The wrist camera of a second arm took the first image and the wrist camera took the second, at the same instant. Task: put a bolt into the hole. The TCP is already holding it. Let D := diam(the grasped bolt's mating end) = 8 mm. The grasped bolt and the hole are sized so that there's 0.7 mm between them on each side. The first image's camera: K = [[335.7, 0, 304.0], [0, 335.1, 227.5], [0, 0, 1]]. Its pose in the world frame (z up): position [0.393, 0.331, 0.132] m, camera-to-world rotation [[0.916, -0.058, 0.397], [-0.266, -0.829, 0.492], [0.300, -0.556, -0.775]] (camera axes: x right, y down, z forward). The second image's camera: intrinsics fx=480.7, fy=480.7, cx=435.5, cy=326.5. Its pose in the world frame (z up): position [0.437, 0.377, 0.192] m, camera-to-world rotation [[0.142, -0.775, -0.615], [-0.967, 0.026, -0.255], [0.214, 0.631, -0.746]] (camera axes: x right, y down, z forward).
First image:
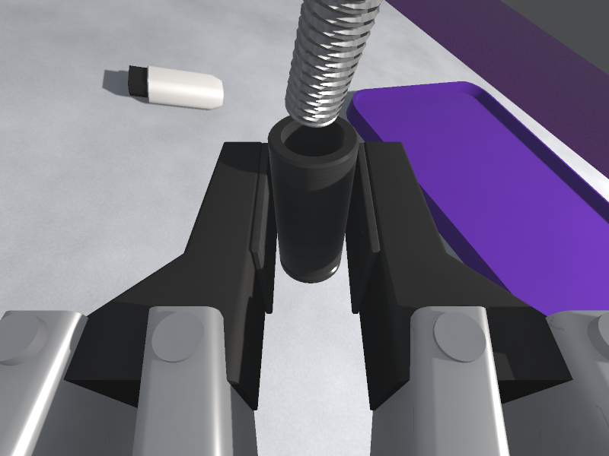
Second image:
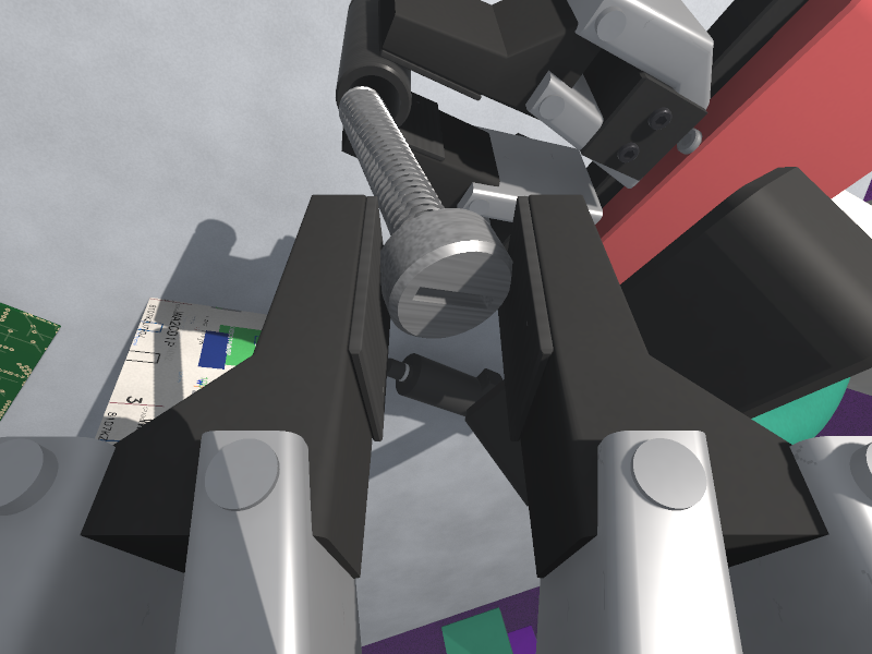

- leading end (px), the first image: (311, 107)
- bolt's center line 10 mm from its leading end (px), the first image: (330, 42)
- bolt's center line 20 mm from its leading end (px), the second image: (392, 172)
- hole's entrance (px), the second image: (373, 102)
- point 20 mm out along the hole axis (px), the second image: (368, 174)
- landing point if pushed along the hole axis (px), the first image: (311, 126)
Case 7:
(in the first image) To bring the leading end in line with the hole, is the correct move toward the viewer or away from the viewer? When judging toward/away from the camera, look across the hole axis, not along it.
toward
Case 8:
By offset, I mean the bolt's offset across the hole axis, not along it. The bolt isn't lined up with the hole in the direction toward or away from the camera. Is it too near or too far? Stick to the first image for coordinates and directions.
Too far
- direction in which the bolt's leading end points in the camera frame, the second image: [-0.32, -0.73, 0.60]
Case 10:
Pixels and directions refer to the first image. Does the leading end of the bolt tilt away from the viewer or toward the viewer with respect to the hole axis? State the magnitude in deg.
13 deg away
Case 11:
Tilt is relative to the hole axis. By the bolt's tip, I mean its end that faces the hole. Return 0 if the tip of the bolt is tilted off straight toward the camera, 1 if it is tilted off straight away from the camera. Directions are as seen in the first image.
1
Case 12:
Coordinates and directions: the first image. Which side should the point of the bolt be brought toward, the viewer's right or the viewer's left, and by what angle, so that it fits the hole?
The viewer's right, 11°
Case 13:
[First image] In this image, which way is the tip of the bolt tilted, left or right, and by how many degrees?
Left, 11 degrees
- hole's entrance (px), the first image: (313, 135)
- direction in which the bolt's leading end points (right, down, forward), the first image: [-0.19, 0.42, 0.89]
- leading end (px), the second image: (360, 108)
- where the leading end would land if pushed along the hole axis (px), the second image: (361, 98)
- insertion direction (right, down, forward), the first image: [0.00, 0.62, 0.78]
